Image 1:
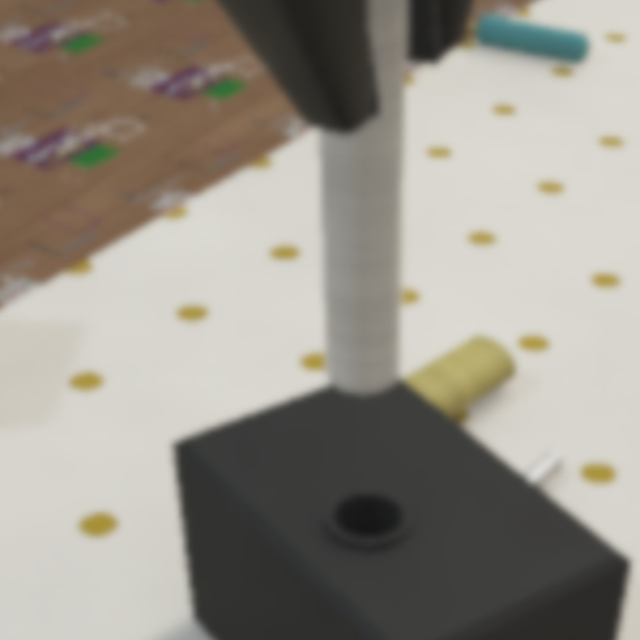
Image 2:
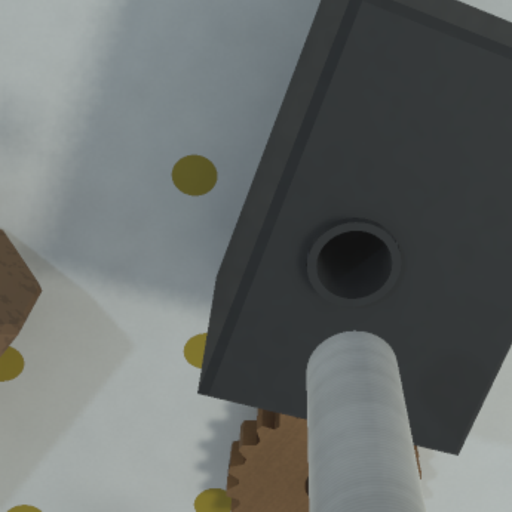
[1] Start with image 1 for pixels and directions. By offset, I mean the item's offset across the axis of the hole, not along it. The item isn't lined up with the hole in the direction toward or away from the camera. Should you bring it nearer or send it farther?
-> Farther

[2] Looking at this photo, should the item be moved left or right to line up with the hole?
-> It should be moved right.

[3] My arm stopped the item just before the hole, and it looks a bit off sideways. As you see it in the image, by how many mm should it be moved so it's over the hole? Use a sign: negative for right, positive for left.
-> -0.9 mm

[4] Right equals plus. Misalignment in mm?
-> -0.9 mm
